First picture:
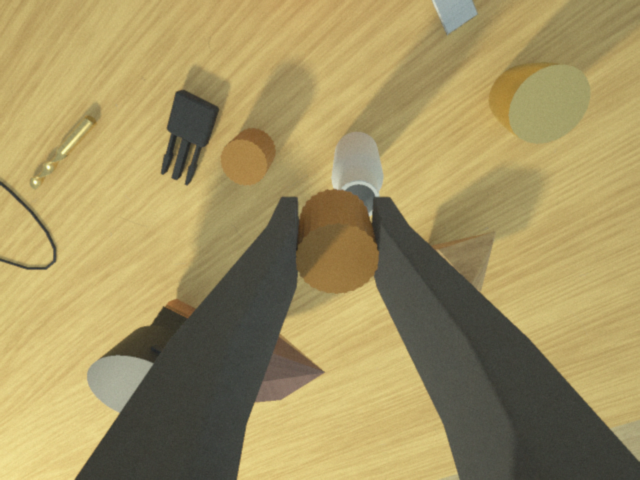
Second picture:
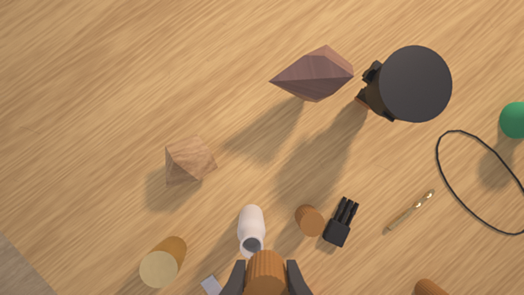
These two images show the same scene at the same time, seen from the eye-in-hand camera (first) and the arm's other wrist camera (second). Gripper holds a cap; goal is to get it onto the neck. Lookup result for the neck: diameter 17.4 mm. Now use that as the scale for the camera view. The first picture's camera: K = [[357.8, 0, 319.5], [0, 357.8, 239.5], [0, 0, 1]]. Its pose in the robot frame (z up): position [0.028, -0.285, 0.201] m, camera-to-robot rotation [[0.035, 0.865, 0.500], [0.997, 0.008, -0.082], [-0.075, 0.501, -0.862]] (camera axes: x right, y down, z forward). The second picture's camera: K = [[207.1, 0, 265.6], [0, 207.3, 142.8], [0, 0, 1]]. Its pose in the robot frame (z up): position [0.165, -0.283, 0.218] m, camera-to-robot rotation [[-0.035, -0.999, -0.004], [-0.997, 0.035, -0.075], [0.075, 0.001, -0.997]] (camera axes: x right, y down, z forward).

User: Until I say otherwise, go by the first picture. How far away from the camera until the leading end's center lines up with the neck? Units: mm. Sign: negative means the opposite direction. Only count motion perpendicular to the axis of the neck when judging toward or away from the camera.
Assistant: +2.4
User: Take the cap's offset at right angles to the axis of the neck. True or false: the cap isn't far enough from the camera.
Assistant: True
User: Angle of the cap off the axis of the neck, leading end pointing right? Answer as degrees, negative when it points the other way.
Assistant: -4
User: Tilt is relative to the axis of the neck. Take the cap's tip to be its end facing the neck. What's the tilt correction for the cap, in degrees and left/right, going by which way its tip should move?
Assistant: 4° right
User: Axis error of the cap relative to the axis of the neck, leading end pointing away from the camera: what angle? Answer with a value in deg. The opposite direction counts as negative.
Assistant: 0
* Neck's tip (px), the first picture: [358, 200]
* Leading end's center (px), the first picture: [334, 221]
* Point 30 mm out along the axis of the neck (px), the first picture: [359, 236]
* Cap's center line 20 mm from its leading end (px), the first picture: [336, 251]
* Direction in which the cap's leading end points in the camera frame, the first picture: [0.00, -0.50, 0.86]
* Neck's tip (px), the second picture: [251, 247]
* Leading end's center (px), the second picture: [266, 268]
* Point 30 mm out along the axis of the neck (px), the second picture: [251, 272]
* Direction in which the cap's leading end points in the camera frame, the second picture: [0.00, 0.00, 1.00]
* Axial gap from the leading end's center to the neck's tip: 23.4 mm
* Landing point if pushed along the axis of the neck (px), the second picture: [263, 249]
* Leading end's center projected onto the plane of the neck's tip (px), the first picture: [336, 195]
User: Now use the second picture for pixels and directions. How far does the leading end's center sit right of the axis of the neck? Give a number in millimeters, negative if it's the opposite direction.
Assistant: +8.8
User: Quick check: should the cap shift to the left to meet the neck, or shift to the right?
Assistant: It should shift to the left.
